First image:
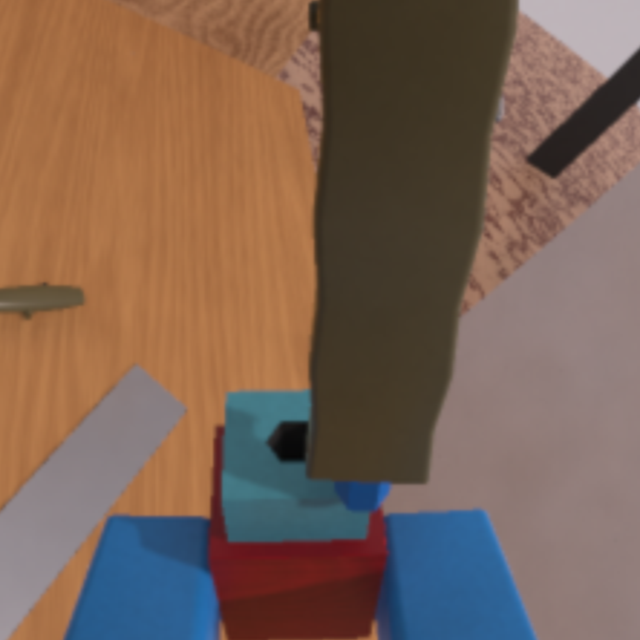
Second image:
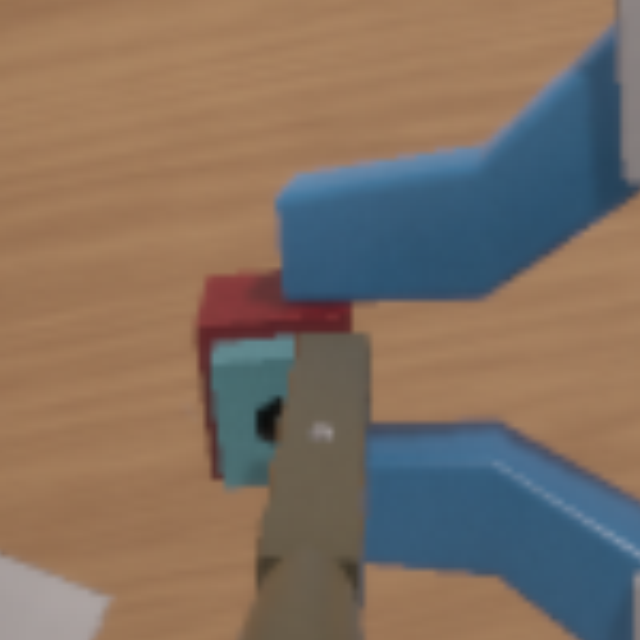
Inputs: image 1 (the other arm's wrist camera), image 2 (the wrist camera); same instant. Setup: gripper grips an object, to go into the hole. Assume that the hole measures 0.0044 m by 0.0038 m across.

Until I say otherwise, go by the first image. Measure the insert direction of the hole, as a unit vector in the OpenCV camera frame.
[0.01, 0.73, 0.68]
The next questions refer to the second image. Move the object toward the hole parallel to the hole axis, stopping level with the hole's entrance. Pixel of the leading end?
[334, 362]
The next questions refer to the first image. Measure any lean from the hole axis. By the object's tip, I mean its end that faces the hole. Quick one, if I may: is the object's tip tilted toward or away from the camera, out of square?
Toward
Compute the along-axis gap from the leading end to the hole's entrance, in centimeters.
0.02
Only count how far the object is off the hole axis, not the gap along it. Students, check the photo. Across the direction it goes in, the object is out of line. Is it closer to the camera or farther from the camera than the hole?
Closer
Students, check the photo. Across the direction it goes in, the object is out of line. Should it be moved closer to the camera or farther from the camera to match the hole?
Farther
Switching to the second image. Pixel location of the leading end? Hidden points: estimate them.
[334, 363]
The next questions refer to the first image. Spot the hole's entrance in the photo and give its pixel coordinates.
[295, 441]
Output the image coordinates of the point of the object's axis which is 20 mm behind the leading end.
[388, 269]
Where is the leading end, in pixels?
[361, 492]
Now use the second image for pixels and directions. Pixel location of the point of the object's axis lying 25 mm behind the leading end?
[323, 469]
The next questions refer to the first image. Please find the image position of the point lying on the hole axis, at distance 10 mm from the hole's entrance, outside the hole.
[294, 349]
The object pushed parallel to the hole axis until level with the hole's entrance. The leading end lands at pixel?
[361, 494]
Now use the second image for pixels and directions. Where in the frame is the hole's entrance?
[279, 422]
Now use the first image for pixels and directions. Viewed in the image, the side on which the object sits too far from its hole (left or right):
Right
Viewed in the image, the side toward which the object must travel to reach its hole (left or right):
Left
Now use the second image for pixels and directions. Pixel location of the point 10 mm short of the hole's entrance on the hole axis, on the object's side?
[276, 465]
